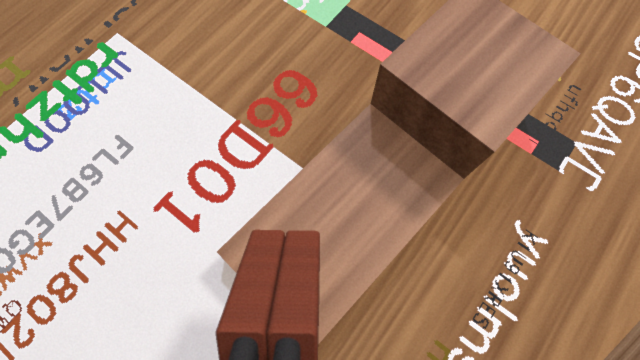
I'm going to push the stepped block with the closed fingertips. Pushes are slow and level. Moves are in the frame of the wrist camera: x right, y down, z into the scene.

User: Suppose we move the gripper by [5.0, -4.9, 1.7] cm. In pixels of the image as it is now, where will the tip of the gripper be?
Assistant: [444, 105]

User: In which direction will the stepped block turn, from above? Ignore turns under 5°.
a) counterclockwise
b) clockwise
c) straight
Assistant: c

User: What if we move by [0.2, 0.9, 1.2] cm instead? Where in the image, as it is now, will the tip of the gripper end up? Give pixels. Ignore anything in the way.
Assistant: [298, 284]

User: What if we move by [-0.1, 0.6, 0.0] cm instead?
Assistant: [284, 287]

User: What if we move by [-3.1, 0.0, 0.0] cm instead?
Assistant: [176, 266]
